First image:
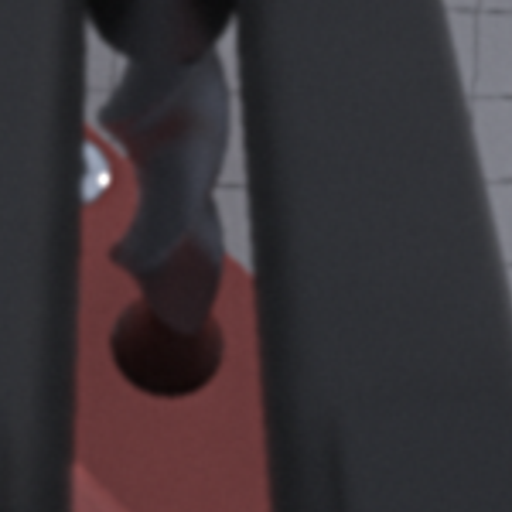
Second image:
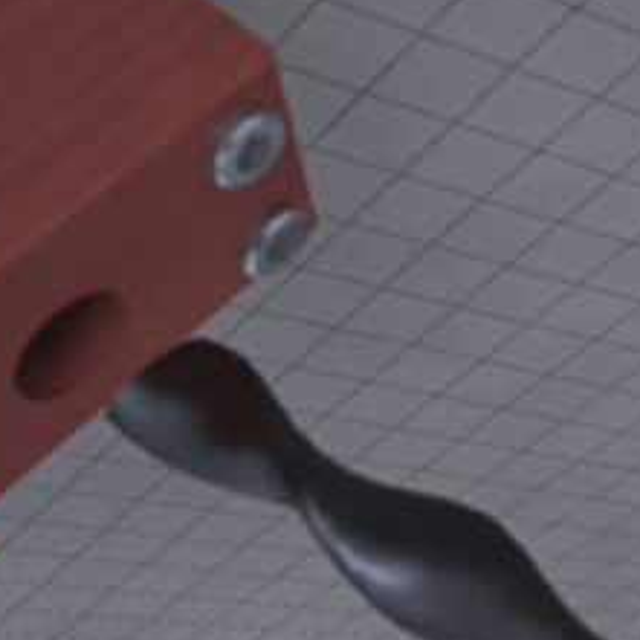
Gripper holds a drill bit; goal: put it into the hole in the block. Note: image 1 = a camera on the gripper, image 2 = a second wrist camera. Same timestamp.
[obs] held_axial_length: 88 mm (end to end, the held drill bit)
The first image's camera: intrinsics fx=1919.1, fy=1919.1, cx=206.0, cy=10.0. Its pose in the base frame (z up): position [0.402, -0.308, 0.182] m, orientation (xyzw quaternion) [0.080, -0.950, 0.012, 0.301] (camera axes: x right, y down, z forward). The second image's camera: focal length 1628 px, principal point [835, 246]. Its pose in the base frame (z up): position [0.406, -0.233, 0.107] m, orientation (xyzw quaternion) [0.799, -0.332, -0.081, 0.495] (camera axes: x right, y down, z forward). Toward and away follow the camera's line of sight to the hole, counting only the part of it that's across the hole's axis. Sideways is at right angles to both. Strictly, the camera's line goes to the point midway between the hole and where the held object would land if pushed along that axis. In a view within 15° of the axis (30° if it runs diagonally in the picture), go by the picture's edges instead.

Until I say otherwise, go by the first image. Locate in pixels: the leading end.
[166, 288]
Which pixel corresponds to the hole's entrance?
[167, 343]
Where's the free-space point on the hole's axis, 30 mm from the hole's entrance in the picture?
[210, 190]
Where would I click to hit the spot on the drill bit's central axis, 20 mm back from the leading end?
[164, 190]
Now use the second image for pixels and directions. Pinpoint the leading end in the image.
[158, 378]
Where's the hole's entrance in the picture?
[73, 346]
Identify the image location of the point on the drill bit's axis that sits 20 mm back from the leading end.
[357, 512]
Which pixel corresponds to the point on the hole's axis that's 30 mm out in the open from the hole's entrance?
[365, 588]
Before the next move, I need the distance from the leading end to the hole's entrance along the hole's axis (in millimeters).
5.9
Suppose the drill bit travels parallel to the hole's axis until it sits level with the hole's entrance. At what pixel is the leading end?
[104, 334]
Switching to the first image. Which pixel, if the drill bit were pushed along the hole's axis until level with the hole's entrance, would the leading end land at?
[159, 315]
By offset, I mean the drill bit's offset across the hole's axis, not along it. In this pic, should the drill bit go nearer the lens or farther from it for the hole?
Nearer
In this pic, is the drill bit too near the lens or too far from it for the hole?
Too far
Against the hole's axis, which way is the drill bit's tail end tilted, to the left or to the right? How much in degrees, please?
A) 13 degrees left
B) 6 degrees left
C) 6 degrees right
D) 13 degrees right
B
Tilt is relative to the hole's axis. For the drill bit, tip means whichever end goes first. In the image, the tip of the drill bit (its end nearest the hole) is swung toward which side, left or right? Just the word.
right
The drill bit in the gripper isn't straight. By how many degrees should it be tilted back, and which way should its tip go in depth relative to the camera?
3°, tip toward the camera
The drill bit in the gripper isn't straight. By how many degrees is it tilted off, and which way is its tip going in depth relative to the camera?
3°, tip away from the camera
